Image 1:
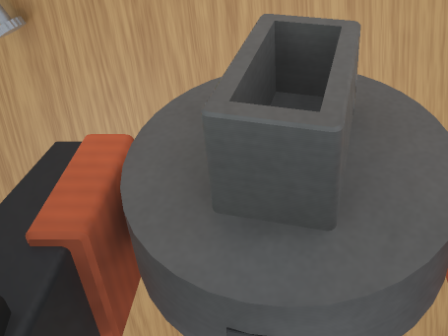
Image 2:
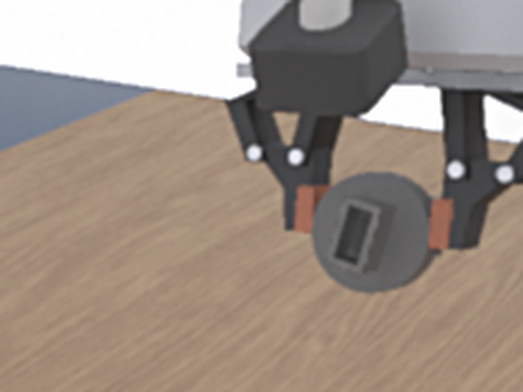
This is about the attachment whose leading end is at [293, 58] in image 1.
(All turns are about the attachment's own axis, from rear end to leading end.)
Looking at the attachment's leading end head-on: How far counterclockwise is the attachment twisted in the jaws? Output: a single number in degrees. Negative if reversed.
-11

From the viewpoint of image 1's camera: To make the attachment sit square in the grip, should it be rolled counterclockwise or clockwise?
counterclockwise

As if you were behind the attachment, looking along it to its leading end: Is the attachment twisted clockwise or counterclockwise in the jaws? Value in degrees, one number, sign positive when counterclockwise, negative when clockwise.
11

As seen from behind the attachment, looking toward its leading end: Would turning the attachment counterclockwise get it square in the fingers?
no
